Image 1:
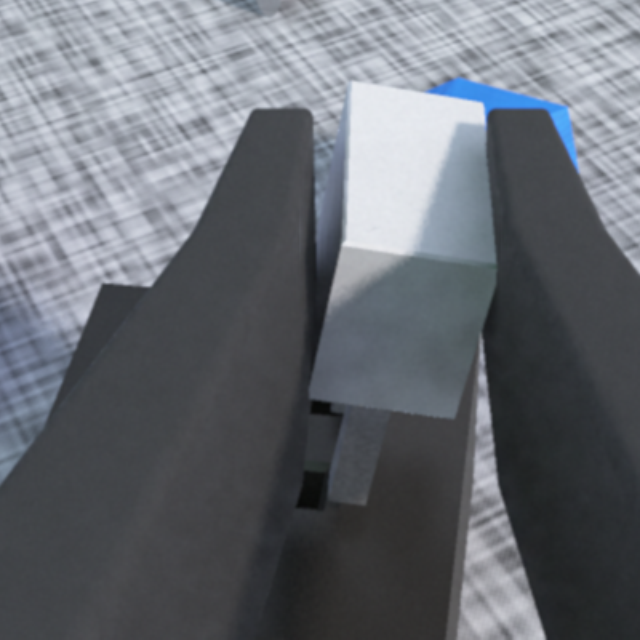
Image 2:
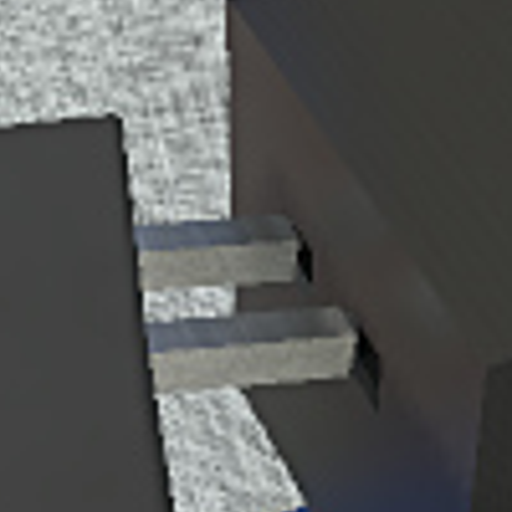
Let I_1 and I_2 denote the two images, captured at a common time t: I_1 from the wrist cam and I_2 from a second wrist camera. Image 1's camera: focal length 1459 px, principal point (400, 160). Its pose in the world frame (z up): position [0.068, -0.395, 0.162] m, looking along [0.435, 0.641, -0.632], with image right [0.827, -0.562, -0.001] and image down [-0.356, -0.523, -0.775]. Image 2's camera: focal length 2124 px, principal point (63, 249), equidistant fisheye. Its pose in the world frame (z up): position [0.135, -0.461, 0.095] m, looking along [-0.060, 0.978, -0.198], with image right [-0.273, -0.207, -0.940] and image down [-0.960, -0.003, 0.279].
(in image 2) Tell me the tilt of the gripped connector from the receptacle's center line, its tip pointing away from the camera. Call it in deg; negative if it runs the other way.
4
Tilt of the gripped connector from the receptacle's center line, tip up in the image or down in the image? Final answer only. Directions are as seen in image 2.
Down
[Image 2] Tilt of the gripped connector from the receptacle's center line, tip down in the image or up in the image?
Down
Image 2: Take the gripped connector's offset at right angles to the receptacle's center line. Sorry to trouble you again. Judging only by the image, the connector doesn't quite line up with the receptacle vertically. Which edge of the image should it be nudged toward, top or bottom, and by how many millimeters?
Bottom, 1.3 mm
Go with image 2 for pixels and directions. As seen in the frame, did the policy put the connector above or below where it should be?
Above
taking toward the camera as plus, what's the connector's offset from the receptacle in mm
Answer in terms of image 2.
+4.8 mm
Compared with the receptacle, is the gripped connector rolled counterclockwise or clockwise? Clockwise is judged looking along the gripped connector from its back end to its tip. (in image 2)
Counterclockwise
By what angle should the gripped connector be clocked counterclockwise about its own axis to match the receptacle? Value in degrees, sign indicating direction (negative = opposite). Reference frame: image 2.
-7
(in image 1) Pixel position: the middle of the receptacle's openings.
(309, 437)
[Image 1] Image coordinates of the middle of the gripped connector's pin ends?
(348, 443)
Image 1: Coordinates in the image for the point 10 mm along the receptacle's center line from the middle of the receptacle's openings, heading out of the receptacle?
(305, 370)
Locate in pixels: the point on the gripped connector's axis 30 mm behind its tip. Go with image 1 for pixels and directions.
(408, 207)
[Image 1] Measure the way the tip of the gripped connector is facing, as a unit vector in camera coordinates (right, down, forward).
[-0.20, 0.81, 0.55]
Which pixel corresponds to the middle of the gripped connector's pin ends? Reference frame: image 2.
(315, 292)
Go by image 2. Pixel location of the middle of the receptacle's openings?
(328, 306)
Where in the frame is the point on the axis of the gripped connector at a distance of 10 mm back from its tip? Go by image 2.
(186, 303)
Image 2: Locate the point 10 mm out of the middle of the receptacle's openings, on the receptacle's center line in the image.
(207, 345)
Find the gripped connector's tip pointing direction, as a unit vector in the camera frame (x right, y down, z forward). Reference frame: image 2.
[0.97, -0.07, 0.25]
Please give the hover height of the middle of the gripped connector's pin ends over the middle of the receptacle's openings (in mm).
2.2 mm
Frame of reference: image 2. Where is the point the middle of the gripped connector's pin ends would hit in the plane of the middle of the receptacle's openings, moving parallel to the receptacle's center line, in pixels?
(342, 284)
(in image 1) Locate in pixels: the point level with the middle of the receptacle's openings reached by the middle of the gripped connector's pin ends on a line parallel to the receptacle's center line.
(349, 458)
